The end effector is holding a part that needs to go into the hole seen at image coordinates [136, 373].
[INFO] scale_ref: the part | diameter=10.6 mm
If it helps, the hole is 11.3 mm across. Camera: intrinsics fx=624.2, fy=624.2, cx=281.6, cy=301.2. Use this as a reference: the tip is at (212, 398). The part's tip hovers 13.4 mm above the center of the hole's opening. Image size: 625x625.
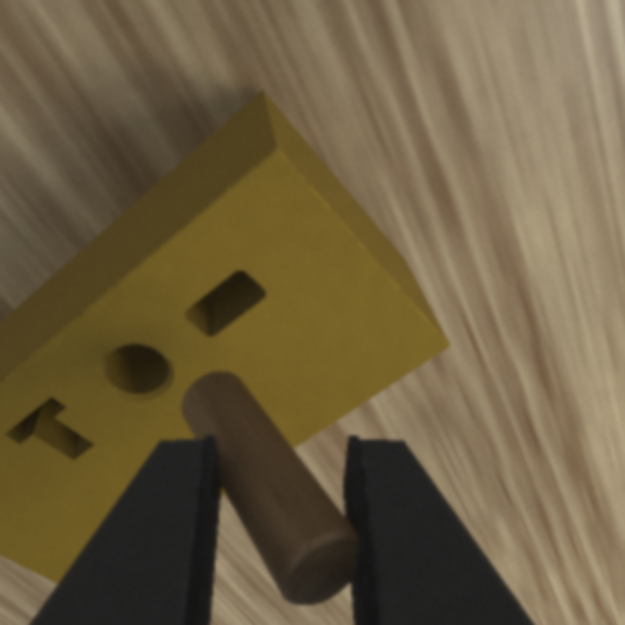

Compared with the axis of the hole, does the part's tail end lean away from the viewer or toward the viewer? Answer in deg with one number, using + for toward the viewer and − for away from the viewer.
9.2
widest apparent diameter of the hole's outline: 66 px
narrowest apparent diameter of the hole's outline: 50 px
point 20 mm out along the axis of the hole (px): (121, 458)
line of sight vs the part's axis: 39.1°
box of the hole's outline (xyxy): [103, 347, 168, 397]
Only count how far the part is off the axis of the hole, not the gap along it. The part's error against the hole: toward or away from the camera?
Toward
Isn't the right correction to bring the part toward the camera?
No
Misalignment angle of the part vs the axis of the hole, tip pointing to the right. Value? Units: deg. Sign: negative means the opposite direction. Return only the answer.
-19.4
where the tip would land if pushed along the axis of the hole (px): (213, 346)
